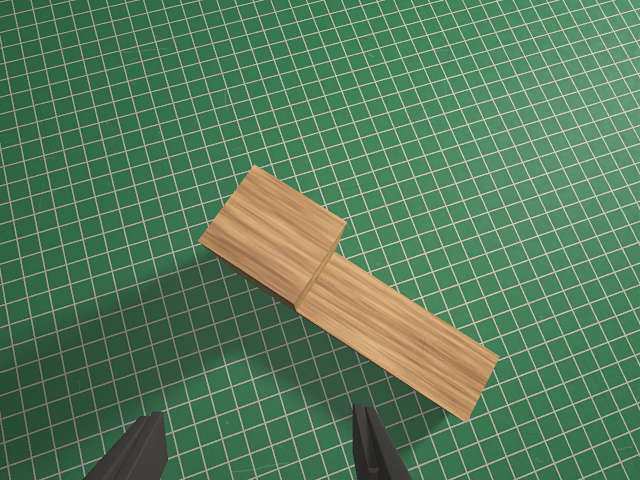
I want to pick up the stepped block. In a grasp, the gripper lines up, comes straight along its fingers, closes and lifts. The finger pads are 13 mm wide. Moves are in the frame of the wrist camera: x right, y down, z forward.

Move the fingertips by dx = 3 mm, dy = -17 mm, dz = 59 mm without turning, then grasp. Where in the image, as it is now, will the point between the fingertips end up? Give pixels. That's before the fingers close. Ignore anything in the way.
(292, 309)

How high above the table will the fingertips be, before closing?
30 mm

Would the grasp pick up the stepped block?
No.
